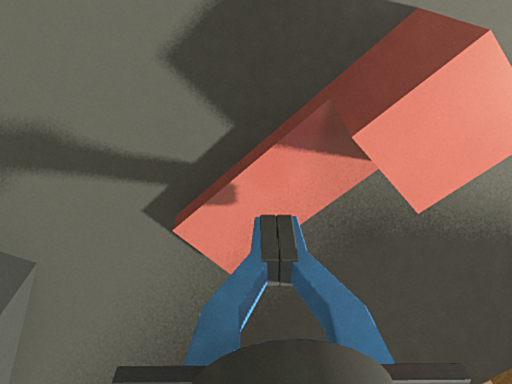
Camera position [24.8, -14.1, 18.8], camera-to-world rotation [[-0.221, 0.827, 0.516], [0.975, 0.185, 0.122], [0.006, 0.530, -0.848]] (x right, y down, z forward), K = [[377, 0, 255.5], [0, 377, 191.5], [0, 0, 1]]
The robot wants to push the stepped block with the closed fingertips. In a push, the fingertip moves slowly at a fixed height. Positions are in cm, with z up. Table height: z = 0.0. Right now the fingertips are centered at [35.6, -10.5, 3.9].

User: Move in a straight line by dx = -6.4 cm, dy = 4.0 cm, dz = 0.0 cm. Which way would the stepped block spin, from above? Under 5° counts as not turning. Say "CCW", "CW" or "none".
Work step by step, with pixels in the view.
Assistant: The push goes from [275, 226] to [406, 124].
In the view, it goes mostly right.
The center of mass is at [356, 142]. Projected to the push's height, it's at [365, 157].
The push's line passes through the center of mass.
Pushing right, through the center of mass, slides it with almost no turn.
Answer: none
